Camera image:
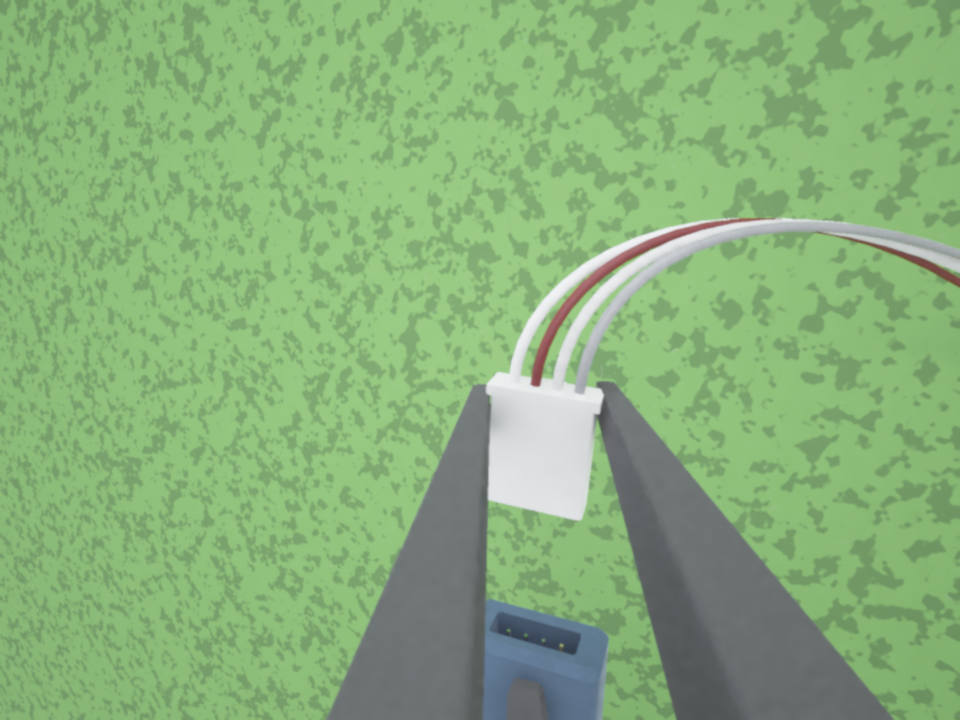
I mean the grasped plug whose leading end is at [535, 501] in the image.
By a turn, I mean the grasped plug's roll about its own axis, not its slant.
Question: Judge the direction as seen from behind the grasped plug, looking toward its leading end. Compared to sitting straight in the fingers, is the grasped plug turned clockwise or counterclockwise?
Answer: Clockwise

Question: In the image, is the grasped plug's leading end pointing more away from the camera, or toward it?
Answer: Away
